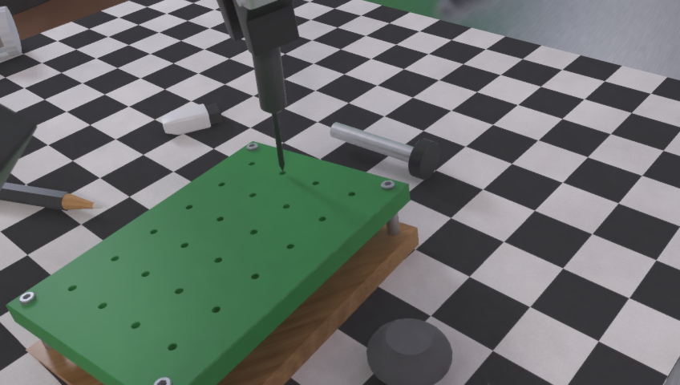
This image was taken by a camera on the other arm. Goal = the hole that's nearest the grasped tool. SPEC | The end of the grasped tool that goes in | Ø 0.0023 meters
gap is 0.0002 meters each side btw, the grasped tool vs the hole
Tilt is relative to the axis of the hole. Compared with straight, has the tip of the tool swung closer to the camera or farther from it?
farther

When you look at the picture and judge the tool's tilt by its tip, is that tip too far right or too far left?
The tip is too far left.

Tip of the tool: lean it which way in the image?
Right

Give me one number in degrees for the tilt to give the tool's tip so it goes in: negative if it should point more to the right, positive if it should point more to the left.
-3.4°
